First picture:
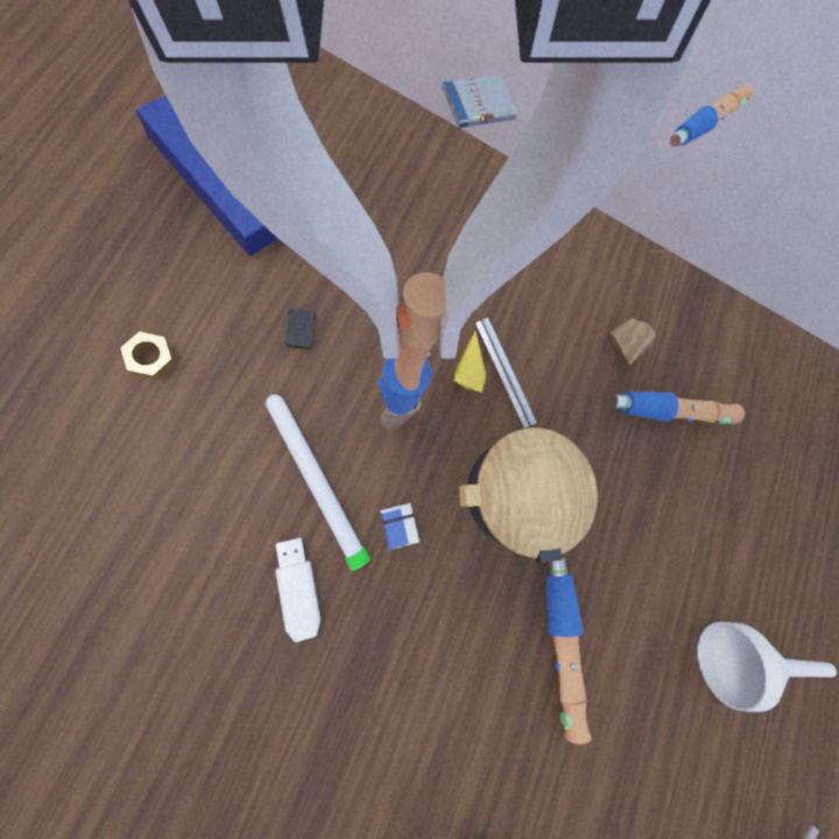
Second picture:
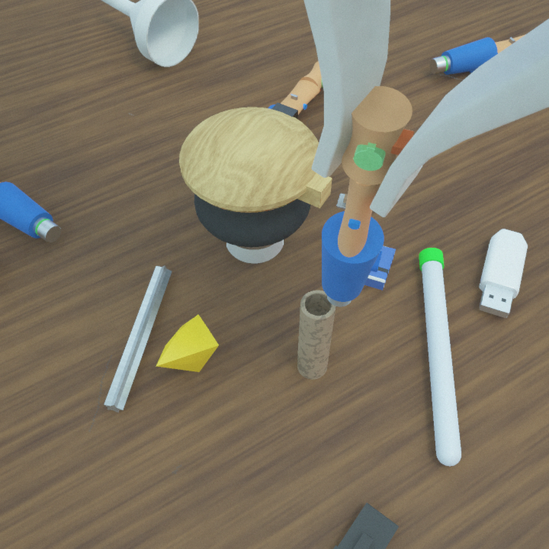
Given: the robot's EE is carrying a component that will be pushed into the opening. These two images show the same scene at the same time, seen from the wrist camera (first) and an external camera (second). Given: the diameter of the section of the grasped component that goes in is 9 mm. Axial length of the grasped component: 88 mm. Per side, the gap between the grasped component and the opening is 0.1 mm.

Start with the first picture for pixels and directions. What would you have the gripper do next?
Swing the component's top 5° to the right and 6° toward the bottom of the picture, pivoting on its tip. Move the component 6 mm to the right and 4 mm toward the top of the picture. Then push it straight in.
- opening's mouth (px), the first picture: (408, 400)
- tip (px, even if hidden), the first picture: (397, 406)
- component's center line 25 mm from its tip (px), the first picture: (403, 385)
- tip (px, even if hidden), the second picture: (339, 295)
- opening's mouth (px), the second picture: (318, 304)
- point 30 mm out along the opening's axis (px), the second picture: (323, 250)
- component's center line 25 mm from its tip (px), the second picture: (347, 259)
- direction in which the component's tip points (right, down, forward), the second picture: [0.00, 0.47, 0.88]
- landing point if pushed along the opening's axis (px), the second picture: (338, 303)
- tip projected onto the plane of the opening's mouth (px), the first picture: (395, 408)

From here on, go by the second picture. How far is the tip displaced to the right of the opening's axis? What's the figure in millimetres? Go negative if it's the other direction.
7

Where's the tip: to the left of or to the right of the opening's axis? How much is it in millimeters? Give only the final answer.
7 mm right
